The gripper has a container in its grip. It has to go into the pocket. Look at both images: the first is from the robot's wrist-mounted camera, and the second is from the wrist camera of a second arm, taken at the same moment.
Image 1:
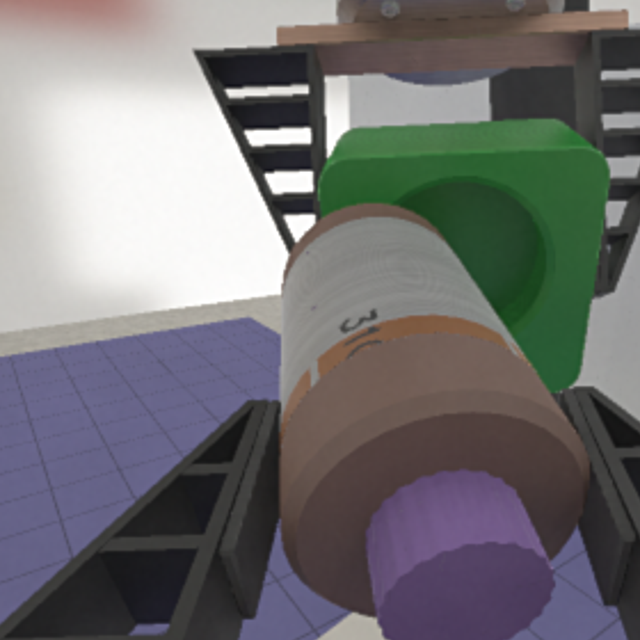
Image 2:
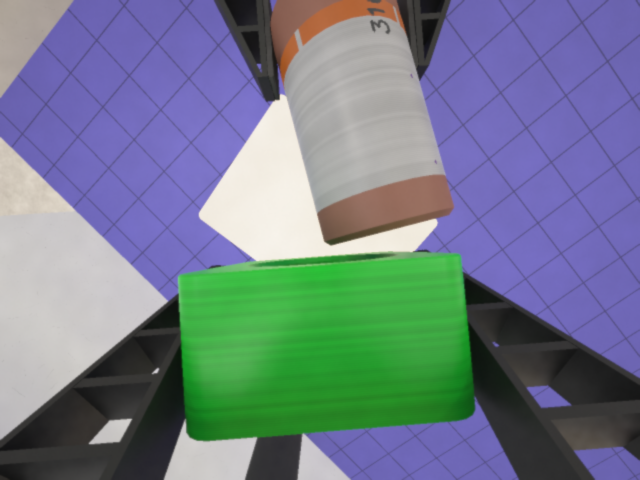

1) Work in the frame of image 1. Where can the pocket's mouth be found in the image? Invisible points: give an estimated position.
(458, 274)
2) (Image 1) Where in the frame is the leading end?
(370, 288)
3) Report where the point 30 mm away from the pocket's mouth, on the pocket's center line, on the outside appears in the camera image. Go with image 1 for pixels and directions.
(469, 327)
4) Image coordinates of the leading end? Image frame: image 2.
(386, 231)
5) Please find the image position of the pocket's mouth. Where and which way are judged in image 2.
(322, 259)
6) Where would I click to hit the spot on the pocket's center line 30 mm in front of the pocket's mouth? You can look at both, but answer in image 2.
(316, 178)
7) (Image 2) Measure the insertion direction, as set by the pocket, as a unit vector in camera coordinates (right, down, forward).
[0.07, 1.00, -0.04]
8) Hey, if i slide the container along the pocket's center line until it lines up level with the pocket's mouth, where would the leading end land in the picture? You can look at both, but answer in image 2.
(388, 254)
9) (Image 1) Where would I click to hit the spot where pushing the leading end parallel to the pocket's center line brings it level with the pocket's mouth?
(372, 275)
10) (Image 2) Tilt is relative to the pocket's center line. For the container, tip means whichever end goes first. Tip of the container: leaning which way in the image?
Right
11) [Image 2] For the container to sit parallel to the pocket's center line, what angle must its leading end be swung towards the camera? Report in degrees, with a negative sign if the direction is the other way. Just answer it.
1
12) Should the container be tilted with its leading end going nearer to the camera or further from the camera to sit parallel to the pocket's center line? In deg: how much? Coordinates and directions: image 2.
1° nearer
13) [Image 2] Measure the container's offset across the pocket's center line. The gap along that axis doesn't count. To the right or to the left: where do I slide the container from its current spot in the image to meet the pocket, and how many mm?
To the left, 23.6 mm
